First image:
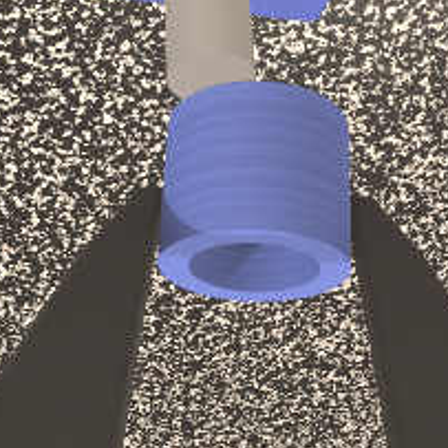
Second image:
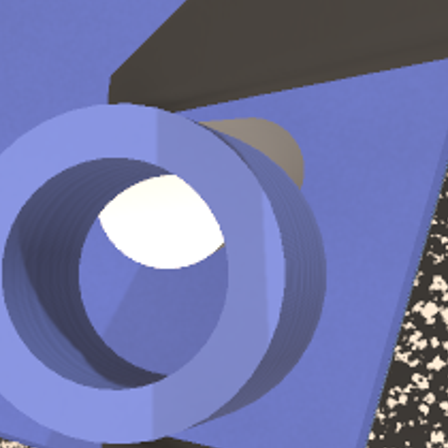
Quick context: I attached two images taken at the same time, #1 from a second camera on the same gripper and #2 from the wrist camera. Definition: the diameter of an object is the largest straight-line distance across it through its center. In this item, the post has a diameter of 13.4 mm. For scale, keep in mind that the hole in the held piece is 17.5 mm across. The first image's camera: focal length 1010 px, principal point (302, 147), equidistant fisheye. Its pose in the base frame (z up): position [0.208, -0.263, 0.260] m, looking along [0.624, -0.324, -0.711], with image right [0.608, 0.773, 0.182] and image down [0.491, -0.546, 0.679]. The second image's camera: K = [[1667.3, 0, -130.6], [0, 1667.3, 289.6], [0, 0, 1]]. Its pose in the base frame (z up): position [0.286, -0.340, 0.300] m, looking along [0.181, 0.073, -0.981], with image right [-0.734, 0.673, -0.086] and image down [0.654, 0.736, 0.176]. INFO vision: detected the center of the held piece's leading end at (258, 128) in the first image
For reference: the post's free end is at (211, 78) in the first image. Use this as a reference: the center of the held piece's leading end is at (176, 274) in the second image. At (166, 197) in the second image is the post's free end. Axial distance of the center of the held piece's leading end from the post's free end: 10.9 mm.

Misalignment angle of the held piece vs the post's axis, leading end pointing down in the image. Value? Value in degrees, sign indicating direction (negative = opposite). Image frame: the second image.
6

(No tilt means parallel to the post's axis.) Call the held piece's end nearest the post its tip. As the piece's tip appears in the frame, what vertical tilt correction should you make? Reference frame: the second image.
Tip tilted up

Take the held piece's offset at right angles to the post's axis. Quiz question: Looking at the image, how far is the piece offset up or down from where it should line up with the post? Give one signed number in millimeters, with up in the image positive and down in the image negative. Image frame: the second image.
-6.1 mm

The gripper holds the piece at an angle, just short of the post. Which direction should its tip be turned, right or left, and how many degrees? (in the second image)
Left, 3 degrees

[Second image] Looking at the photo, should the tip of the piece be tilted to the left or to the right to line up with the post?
To the left.

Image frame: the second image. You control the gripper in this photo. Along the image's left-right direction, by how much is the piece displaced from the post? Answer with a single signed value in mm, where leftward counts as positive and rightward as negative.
-2.9 mm

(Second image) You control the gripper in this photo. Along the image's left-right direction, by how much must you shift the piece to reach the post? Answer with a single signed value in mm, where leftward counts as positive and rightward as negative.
+2.9 mm
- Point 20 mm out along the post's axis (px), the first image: (218, 195)
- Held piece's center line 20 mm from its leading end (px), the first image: (254, 259)
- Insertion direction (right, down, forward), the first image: [-0.10, -0.85, 0.52]
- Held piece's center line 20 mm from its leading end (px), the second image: (116, 273)
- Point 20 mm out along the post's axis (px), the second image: (123, 210)
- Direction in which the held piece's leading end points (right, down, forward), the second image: [0.39, 0.00, 0.92]
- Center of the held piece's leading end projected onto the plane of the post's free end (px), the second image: (196, 263)
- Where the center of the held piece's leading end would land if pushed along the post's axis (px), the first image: (253, 66)

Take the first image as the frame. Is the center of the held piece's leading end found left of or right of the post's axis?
Right
